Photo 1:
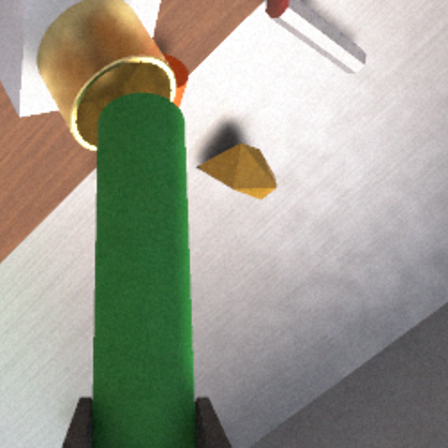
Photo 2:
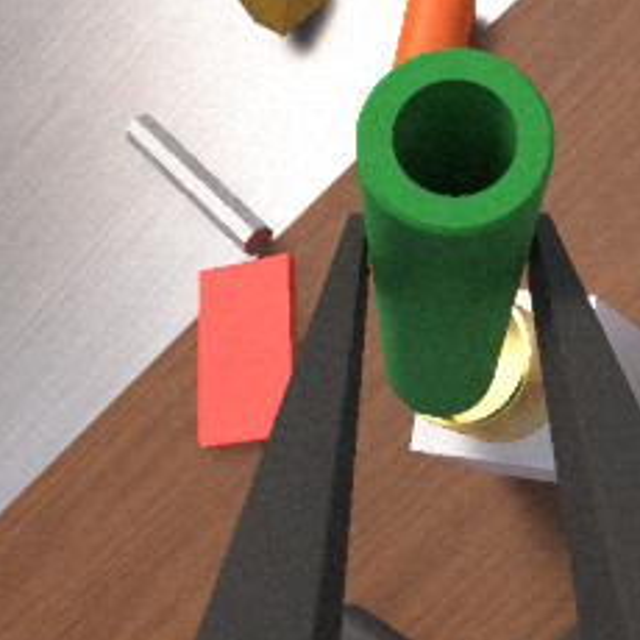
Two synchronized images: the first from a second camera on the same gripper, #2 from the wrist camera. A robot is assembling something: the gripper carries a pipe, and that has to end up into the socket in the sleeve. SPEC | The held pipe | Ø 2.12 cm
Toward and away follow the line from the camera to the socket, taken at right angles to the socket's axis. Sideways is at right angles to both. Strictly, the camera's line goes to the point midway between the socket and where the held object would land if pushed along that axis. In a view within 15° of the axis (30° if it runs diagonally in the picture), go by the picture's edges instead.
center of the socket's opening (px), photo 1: (124, 106)
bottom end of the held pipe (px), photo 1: (141, 125)
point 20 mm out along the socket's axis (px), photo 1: (158, 163)
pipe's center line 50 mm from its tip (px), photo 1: (142, 303)
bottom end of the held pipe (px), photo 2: (441, 362)
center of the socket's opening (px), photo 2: (461, 355)
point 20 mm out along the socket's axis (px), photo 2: (419, 336)
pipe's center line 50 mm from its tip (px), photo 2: (445, 294)
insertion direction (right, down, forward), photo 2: [0.41, 0.24, 0.88]
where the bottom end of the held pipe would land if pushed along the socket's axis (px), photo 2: (461, 371)
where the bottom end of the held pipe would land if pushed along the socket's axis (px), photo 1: (124, 97)

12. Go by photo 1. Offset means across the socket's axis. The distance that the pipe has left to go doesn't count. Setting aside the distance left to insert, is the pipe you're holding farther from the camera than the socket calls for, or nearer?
Nearer

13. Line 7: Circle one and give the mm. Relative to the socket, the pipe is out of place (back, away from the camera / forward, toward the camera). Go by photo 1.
Forward, toward the camera, 2.9 mm

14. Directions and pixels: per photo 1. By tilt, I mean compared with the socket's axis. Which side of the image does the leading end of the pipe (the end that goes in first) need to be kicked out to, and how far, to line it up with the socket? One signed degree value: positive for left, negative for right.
22.7°

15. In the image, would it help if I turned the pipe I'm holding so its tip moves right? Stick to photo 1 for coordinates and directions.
No

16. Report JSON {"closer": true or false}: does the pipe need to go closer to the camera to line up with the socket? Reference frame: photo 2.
{"closer": false}

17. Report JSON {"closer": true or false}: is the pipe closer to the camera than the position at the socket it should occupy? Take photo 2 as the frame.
{"closer": true}

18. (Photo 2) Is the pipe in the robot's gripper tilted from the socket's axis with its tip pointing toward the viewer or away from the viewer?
away

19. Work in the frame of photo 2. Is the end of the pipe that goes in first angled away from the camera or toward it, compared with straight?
away
